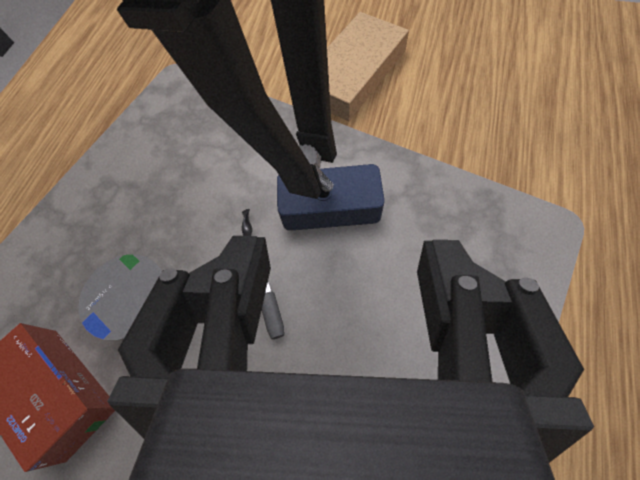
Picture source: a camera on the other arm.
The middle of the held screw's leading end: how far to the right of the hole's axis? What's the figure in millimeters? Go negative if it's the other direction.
4

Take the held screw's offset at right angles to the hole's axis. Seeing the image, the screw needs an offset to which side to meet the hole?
The left

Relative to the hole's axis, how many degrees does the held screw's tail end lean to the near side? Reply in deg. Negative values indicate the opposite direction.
5

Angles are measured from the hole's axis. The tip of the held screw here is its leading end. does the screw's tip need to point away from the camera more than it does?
no

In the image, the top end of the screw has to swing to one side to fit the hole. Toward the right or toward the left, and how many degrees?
Toward the right, 20°

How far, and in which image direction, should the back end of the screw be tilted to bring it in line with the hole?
20° to the right

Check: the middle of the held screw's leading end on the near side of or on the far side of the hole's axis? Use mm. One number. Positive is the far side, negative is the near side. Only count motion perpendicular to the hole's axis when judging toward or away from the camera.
0

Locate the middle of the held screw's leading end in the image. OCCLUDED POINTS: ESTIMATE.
[328, 186]

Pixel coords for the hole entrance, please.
[323, 192]

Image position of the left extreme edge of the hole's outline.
[316, 192]

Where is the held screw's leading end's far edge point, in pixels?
[327, 181]

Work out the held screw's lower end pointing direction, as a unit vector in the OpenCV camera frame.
[0.40, 0.27, 0.88]

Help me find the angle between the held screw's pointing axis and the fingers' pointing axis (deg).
15

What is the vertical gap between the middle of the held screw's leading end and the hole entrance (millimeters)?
7

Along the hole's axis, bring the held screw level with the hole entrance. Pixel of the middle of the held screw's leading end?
[328, 191]

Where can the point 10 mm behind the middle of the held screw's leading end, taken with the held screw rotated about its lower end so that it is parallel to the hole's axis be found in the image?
[327, 178]

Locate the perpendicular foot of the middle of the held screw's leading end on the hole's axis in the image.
[322, 187]
